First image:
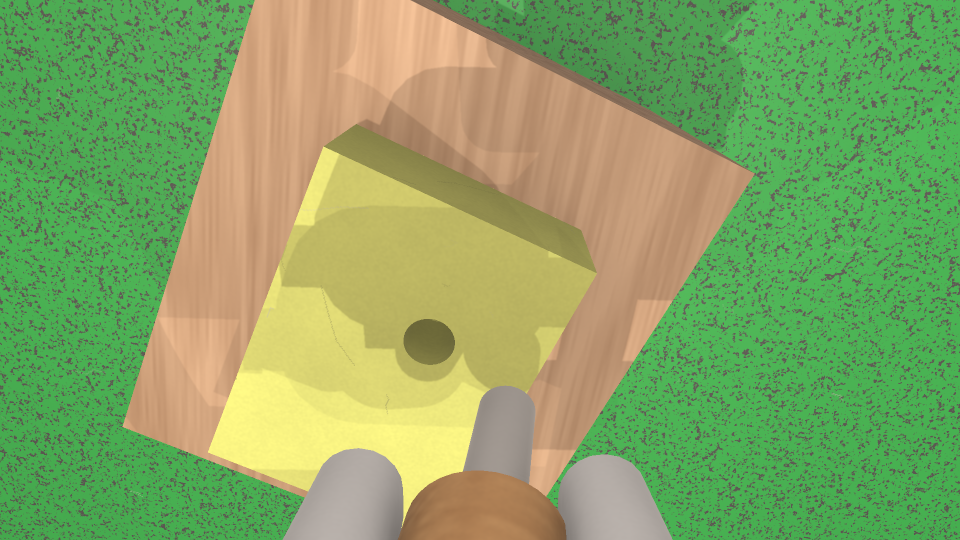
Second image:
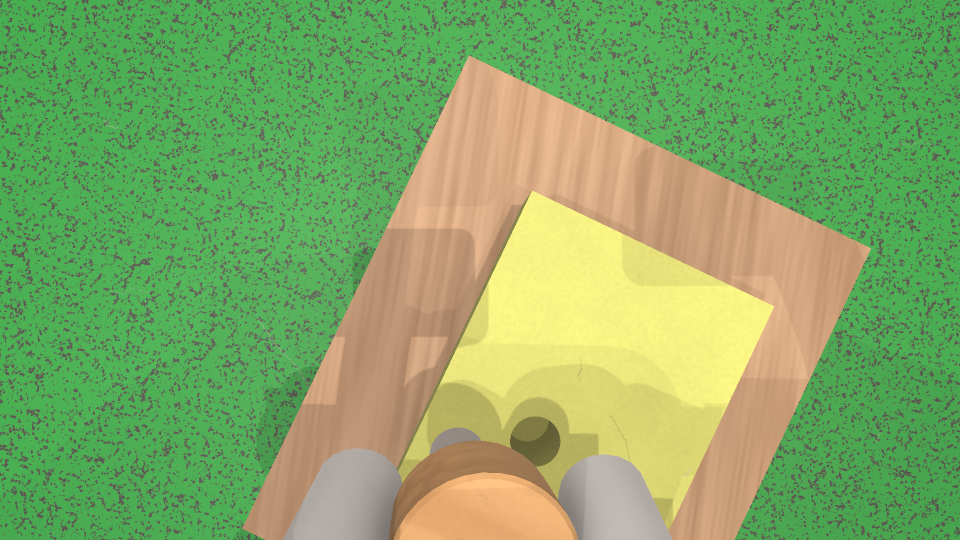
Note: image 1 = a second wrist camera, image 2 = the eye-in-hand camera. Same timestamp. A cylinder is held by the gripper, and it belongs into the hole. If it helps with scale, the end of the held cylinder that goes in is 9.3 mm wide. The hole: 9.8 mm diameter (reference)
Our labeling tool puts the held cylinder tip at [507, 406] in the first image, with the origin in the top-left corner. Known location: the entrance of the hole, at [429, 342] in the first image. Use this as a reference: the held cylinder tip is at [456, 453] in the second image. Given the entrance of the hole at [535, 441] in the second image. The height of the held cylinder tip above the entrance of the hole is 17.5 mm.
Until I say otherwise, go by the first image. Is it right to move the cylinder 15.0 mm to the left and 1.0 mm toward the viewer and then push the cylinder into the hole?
Not yet. Tilt the cylinder's tail end 5.6° to the right, pivoting on its tip. Then make that move, and guide it straight in.

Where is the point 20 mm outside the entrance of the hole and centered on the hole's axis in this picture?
[415, 400]

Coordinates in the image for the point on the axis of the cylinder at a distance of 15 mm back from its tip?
[497, 464]

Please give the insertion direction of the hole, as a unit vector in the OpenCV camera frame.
[0.04, -0.36, 0.93]

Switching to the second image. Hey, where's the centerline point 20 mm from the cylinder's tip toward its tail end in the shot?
[467, 496]

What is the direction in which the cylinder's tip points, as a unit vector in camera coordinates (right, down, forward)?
[-0.11, 0.00, 0.99]

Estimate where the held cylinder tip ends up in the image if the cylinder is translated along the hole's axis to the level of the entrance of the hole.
[459, 428]

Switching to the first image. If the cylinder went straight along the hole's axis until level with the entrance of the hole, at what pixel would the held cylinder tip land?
[507, 355]
